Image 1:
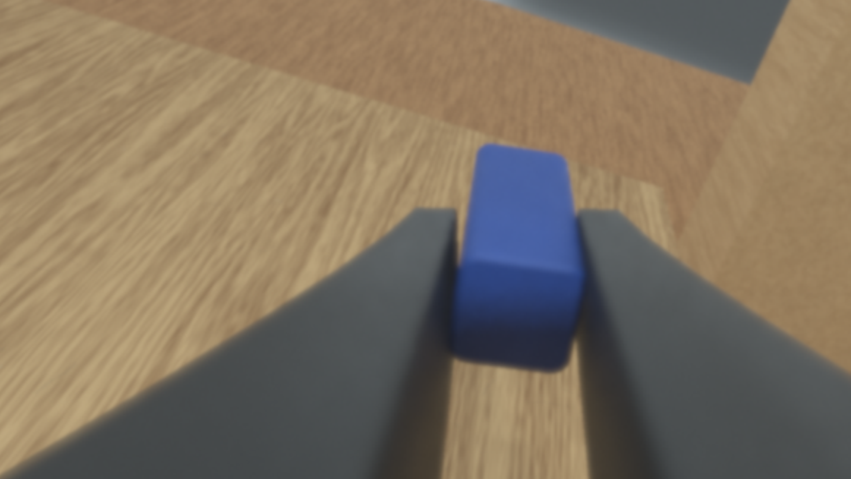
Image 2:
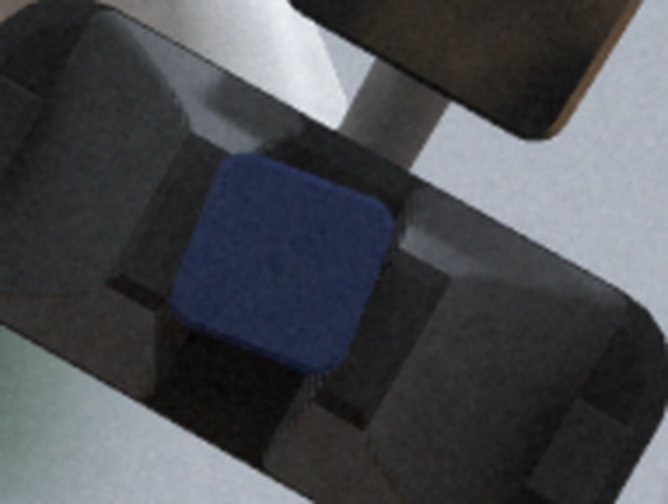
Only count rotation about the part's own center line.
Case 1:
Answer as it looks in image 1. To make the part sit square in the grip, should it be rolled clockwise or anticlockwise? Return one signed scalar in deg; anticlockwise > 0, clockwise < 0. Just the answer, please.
9
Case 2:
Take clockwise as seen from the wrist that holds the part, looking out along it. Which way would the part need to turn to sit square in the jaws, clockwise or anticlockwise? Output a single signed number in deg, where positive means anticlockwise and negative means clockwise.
9
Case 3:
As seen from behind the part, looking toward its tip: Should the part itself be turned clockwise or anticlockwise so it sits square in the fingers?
anticlockwise
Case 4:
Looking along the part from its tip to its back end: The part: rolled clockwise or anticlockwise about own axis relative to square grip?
anticlockwise
